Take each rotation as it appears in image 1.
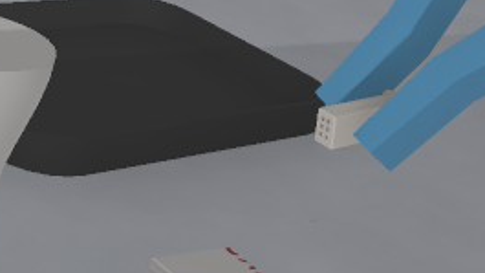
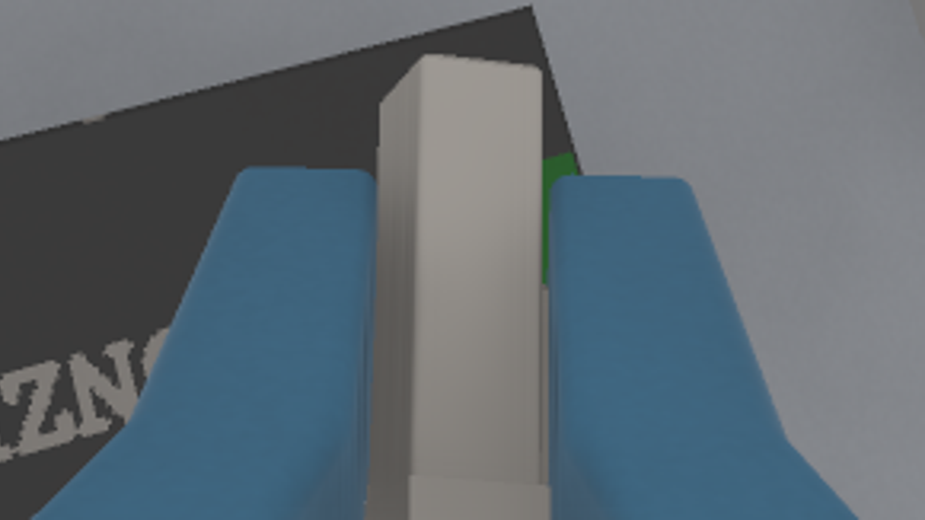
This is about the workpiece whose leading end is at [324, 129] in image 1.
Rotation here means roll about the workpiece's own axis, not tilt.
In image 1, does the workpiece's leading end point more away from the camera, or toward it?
Toward
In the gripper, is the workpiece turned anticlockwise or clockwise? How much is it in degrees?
Anticlockwise, 17°
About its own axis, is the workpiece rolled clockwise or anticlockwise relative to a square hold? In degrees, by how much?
Anticlockwise, 17°
